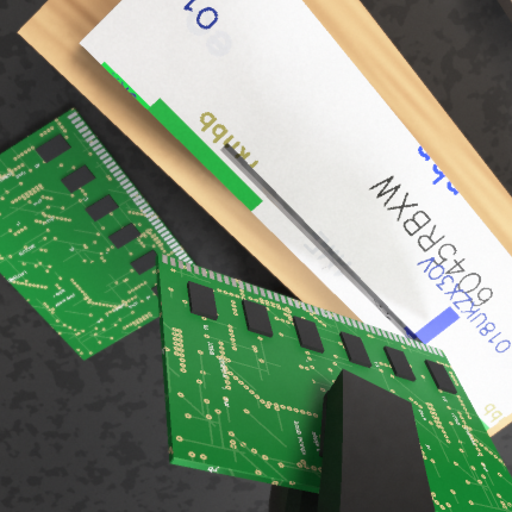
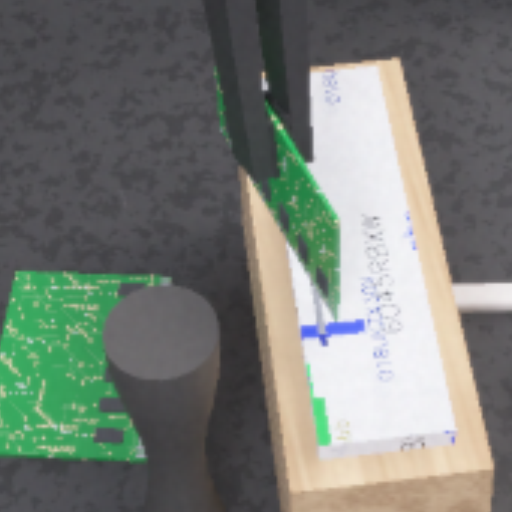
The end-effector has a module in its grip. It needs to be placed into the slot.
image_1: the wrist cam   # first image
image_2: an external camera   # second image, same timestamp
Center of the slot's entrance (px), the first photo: (336, 260)
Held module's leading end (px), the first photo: (313, 308)
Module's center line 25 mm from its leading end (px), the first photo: (335, 369)
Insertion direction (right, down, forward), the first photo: [-0.16, -0.48, 0.87]
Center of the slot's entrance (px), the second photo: (308, 244)
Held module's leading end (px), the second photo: (277, 221)
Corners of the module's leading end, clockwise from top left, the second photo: (222, 134), (226, 132), (336, 315), (332, 317)
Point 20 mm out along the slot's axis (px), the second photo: (306, 207)
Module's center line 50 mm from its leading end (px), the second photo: (274, 143)
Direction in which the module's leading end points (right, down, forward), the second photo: [0.02, 0.62, 0.79]
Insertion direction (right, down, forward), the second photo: [0.03, 0.73, 0.68]
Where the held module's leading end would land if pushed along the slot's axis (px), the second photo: (278, 247)
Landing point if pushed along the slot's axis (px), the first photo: (308, 283)
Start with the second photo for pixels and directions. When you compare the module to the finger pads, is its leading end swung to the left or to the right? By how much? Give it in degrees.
Right, 5°
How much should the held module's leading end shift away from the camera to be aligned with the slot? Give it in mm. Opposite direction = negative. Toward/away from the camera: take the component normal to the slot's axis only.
0.9
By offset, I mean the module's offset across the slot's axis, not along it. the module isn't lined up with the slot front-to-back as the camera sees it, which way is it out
forward, toward the camera
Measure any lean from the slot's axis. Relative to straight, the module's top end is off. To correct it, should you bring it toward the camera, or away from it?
away
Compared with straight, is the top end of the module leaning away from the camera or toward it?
Toward
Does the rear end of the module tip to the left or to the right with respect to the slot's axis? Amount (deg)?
0°
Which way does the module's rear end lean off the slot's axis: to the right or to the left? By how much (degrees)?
0°
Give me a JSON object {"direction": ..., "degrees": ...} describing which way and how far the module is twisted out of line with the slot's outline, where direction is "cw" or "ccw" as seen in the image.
{"direction": "ccw", "degrees": 20}
